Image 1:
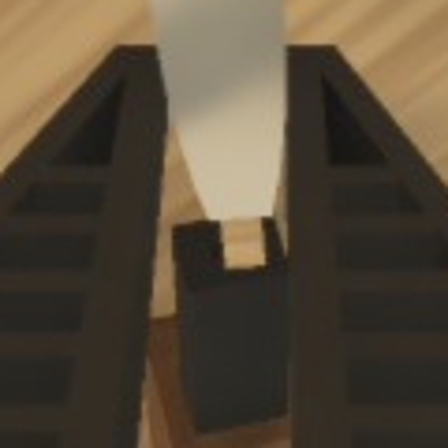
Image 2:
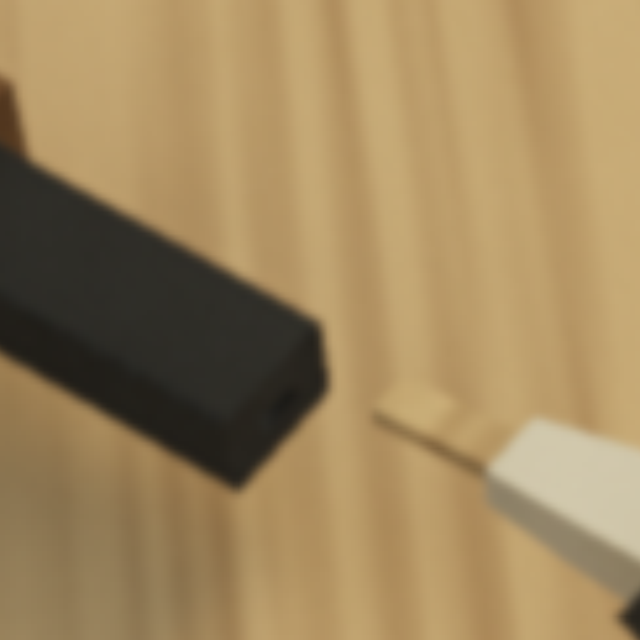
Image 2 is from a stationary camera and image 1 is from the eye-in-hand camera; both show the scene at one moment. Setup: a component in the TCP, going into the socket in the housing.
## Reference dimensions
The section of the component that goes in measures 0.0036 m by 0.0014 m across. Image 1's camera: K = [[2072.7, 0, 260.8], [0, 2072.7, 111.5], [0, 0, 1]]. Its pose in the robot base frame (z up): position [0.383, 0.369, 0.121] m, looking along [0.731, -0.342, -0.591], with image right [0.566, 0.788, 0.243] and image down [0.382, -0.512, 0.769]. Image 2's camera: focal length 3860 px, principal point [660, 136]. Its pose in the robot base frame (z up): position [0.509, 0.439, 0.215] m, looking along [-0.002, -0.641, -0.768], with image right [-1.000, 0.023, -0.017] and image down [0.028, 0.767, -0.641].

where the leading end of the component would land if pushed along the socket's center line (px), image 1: [245, 314]
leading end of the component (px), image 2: [388, 399]
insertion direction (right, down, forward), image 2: [-0.83, -0.42, 0.37]
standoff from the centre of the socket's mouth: 9 mm
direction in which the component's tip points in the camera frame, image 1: [0.05, 0.60, 0.80]
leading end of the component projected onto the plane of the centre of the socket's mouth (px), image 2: [271, 333]
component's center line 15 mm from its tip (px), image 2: [591, 500]
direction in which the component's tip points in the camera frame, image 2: [-0.85, -0.39, 0.34]

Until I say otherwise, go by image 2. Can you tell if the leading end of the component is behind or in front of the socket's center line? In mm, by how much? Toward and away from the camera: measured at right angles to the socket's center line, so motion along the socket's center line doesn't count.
in front, 7 mm

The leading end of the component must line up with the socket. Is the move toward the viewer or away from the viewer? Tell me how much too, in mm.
away, 7 mm
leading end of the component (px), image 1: [245, 260]
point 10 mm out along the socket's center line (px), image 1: [228, 189]
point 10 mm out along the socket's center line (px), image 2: [402, 477]

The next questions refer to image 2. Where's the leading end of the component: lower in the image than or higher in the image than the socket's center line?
higher

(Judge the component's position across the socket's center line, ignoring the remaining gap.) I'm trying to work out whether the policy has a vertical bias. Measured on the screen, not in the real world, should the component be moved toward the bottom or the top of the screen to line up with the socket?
Bottom
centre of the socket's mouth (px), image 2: [279, 407]
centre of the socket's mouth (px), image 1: [229, 248]

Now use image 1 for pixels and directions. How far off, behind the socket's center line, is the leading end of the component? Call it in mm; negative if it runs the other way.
-8

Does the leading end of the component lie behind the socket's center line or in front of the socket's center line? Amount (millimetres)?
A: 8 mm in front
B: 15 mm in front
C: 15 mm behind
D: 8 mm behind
A
